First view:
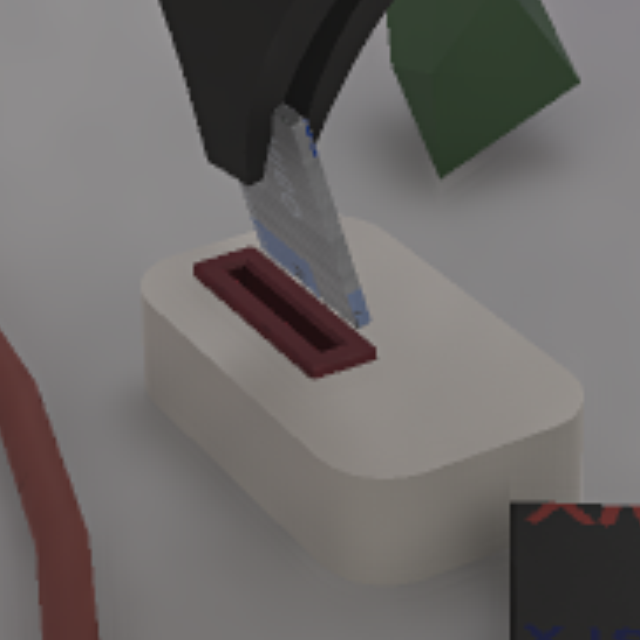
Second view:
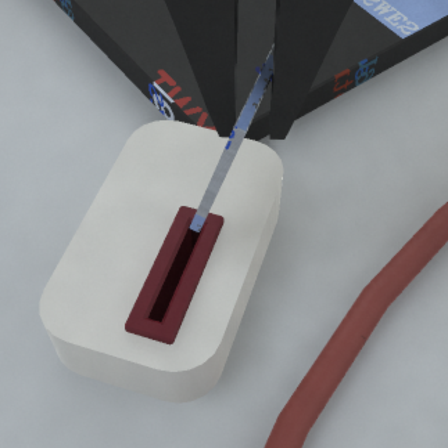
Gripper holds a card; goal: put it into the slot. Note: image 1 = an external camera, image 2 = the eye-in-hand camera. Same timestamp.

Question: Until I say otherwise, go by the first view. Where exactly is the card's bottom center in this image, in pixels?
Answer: (315, 284)
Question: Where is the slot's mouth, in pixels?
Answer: (281, 303)
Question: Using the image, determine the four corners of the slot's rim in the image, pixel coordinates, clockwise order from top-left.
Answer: (226, 267), (244, 261), (340, 342), (321, 348)
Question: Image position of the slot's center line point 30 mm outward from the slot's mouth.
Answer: (277, 104)
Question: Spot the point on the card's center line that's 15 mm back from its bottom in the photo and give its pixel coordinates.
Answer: (285, 193)
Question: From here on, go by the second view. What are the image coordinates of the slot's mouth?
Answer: (176, 268)
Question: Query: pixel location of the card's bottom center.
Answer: (215, 185)
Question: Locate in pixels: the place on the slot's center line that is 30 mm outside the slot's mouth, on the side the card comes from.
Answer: (166, 172)
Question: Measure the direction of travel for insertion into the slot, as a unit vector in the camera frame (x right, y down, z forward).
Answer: [-0.04, 0.54, 0.84]
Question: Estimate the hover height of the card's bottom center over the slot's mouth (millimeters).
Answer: 11.3
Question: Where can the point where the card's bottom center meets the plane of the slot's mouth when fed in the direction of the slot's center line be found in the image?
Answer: (215, 219)
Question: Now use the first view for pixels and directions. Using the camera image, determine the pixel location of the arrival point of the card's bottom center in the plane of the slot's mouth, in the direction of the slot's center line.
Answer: (316, 360)
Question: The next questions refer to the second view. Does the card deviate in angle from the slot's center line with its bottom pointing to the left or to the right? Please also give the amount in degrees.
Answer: 14.5 degrees left
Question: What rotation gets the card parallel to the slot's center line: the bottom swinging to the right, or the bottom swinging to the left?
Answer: right
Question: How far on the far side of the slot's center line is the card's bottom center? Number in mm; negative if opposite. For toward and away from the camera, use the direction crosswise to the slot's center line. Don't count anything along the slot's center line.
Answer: 12.0
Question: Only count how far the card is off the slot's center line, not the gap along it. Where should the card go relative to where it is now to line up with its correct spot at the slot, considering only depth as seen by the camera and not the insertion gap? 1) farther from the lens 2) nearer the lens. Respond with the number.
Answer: 2
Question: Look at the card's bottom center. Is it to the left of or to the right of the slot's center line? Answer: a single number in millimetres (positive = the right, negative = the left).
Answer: 8.7
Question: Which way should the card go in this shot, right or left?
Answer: It should go left.
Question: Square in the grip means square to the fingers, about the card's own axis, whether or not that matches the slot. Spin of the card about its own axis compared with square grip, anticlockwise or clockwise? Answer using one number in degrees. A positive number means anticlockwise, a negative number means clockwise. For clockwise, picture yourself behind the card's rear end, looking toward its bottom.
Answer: -17.3
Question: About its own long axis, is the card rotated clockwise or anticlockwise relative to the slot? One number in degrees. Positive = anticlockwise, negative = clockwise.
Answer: -1.0
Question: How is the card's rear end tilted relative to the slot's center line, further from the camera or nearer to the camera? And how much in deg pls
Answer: 6.7 degrees nearer
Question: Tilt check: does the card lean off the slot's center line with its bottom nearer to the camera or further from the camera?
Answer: further
